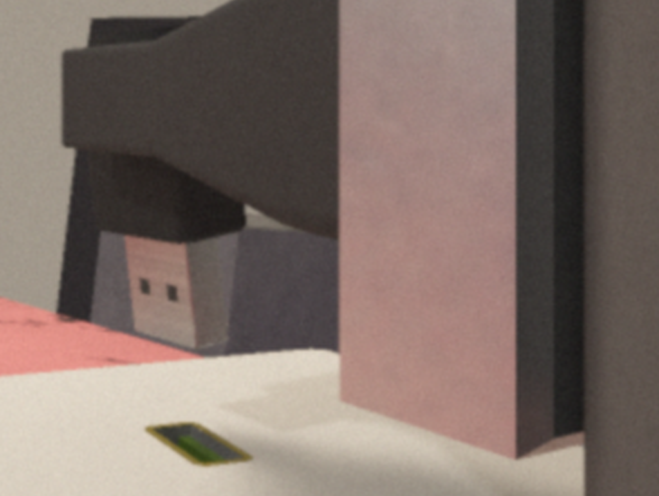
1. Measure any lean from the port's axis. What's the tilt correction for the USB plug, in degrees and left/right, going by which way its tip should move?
6.2° left
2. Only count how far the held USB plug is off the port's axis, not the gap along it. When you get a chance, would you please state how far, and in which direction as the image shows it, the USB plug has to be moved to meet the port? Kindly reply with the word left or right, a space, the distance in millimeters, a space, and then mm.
right 1.7 mm
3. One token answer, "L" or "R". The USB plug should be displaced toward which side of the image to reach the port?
R
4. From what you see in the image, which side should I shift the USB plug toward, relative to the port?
The right
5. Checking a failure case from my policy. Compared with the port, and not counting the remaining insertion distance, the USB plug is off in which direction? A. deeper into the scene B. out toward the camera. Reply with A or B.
A
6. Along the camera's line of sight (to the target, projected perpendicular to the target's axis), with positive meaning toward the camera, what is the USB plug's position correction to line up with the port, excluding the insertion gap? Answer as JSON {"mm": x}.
{"mm": 3.6}
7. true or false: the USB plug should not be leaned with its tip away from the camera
true
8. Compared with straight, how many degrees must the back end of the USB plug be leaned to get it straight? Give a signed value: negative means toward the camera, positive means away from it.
+3.5°
